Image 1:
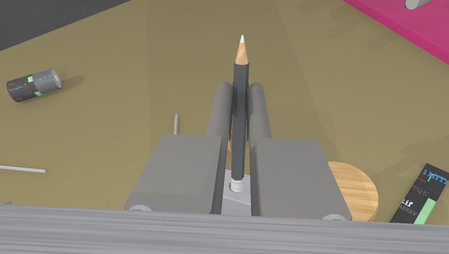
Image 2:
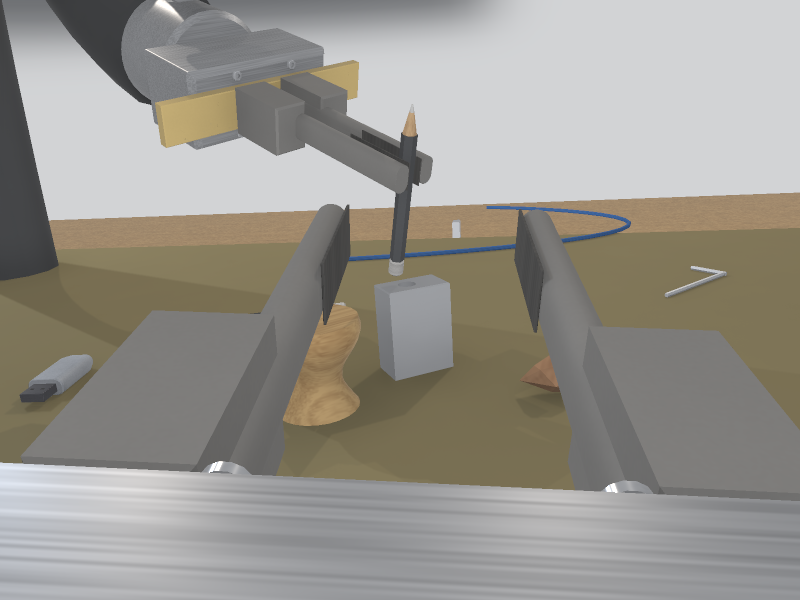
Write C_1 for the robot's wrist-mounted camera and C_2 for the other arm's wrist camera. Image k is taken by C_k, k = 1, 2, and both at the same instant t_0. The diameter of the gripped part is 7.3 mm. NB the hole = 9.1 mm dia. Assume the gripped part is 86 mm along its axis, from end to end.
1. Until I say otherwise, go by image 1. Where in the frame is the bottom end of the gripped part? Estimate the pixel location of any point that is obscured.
[237, 189]
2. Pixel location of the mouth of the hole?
[236, 185]
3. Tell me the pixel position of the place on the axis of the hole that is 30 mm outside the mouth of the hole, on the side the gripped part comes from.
[229, 153]
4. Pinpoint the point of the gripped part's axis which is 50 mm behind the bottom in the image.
[239, 109]
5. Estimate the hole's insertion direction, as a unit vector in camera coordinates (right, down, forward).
[0.15, 0.70, 0.70]
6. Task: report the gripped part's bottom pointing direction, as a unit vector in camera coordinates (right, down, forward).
[-0.01, 0.90, 0.43]
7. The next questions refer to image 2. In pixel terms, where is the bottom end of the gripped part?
[395, 273]
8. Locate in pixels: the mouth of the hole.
[406, 284]
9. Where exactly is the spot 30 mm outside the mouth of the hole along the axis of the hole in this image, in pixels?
[403, 224]
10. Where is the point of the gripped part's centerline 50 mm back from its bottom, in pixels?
[404, 182]
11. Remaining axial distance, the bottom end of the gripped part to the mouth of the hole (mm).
5 mm
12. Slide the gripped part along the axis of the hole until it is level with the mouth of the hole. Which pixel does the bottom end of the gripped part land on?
[396, 282]
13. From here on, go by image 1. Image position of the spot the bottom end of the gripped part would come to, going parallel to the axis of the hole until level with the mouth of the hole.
[238, 194]
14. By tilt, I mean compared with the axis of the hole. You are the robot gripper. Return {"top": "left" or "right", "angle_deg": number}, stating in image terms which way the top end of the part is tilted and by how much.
{"top": "right", "angle_deg": 12}
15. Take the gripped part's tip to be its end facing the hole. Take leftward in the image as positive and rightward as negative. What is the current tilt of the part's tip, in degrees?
12°
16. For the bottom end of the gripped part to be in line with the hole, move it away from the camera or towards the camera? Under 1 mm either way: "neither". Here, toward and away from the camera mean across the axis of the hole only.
away
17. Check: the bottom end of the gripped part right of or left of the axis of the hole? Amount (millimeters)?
0 mm
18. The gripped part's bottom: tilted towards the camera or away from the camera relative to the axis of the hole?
towards
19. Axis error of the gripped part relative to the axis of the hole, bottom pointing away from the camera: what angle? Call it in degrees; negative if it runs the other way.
-18
